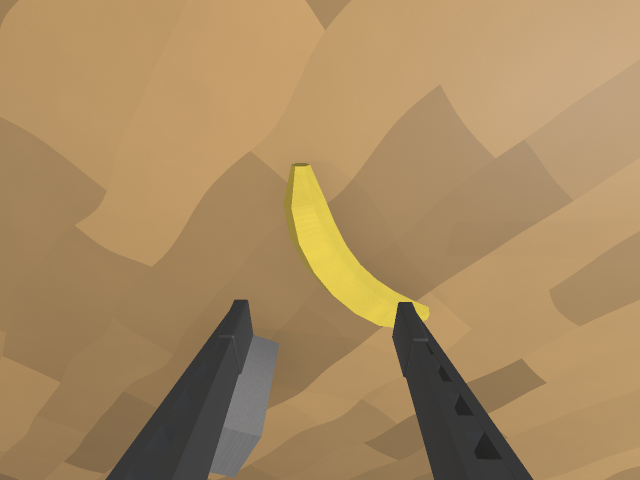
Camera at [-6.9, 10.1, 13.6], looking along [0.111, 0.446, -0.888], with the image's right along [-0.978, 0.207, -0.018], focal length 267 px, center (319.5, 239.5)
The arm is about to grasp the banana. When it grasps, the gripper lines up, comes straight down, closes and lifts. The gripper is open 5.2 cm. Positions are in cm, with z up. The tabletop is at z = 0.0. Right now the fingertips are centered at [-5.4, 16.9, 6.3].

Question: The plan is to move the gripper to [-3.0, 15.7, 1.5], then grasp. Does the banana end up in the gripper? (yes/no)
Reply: no

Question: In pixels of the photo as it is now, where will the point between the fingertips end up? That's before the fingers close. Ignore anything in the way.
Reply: [272, 240]
